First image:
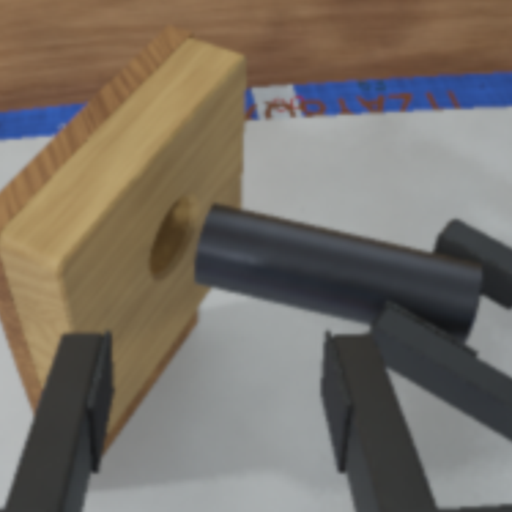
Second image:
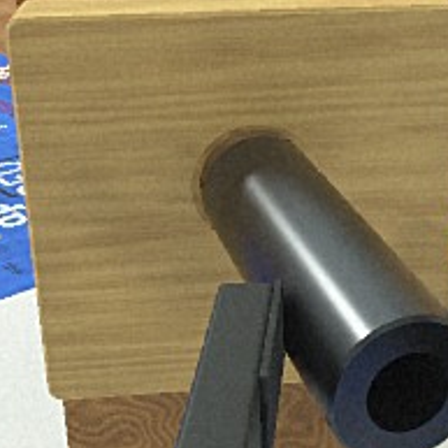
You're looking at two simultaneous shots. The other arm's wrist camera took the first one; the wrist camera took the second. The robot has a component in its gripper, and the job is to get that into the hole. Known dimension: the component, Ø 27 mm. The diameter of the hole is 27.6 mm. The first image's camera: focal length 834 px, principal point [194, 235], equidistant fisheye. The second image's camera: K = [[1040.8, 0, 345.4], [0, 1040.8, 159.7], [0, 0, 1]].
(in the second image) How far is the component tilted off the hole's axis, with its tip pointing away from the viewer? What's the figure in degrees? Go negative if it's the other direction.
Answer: -2

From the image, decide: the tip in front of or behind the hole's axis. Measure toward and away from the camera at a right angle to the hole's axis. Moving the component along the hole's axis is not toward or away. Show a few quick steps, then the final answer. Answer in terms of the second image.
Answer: The second image: tip at [259, 190], hole at [257, 186]
The first image: tip at [206, 243], hole at [174, 237]
Let g be the gap along the axis, d the offset away from the second image's camera, and s the offset to the right in the second image
s ≈ 0.3 mm
In the second image it looks 1.2 mm out along the axis: 0.38 g + 0.92 d = 1.2
In the first image it looks 10.3 mm out along the axis: 0.93 g + 0.31 d + 0.18 s = 10.3
Solving: g = 12.3 mm, d = -3.8 mm
Answer: in front

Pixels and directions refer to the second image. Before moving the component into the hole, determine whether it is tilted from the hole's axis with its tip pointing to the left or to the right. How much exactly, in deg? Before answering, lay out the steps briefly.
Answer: Tip at [259, 190]
50 mm back along its center line: [330, 287]
If it were straight, that would be at [274, 292]
The difference has a component of 56.9 px to the right
At about 5.32 px/mm, that's 56.9 / 5.32 = 10.7 mm
Its rear end leans asin(10.7 / 50) = 12° that way, so its tip points to the left
Answer: left, 12°

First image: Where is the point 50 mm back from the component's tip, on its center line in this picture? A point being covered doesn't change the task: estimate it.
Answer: [358, 279]

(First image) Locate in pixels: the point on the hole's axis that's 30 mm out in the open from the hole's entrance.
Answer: [255, 272]

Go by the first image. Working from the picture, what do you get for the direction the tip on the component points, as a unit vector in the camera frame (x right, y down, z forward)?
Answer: [-0.95, -0.22, 0.21]

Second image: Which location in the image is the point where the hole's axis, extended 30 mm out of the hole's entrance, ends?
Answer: [264, 238]

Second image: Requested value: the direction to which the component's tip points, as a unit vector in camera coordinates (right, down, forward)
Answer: [-0.34, -0.34, 0.88]

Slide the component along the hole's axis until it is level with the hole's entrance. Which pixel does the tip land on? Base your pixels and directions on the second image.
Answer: [256, 171]

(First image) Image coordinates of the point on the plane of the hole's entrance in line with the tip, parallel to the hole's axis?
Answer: [174, 229]

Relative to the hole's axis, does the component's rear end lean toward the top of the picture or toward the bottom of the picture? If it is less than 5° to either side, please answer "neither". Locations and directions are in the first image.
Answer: up

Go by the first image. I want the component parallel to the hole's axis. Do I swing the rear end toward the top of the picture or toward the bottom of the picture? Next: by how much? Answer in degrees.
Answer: down, 10°
